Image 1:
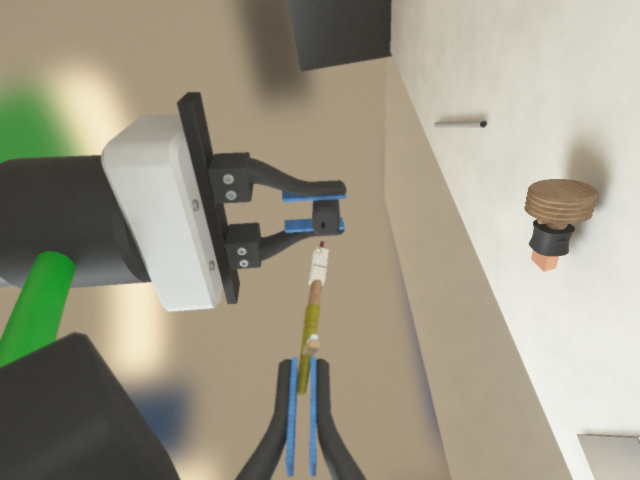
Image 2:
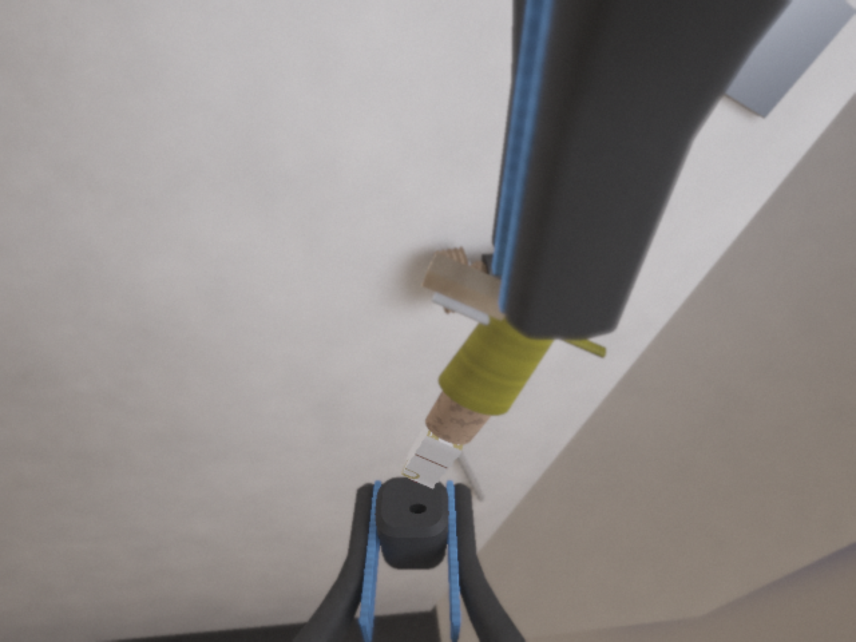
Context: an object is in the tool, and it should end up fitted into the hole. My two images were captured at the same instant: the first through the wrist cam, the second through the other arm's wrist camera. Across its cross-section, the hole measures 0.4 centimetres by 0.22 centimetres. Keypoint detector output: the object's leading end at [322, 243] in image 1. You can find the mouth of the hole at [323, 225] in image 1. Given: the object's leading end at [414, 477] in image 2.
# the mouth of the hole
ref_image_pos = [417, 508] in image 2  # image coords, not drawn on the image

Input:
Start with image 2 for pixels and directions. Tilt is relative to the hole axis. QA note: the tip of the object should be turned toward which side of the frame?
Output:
Right
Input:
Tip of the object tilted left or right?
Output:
Left
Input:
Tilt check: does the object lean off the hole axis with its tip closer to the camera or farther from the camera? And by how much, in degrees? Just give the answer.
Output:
Farther, 7°
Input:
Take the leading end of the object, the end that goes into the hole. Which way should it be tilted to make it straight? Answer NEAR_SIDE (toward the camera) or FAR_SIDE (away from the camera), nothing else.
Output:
NEAR_SIDE
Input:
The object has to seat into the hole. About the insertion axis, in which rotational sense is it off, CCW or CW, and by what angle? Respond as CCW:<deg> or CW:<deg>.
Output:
CW:16
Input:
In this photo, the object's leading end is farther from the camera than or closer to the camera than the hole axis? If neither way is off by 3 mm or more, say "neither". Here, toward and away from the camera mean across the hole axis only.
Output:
neither
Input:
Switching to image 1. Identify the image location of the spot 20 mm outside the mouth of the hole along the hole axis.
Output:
[323, 250]
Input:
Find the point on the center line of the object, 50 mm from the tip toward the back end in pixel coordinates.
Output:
[306, 353]
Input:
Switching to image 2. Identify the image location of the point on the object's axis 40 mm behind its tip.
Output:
[493, 364]
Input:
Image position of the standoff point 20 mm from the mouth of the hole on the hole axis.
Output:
[416, 462]
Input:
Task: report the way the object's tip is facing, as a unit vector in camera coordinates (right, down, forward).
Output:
[-0.28, 0.63, 0.73]
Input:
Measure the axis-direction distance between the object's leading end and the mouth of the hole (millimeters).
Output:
15 mm
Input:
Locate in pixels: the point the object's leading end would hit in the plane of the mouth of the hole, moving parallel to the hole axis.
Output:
[416, 510]
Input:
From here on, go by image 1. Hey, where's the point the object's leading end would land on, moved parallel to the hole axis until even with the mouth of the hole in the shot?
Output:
[322, 224]
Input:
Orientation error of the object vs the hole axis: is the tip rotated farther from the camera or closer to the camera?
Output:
Closer
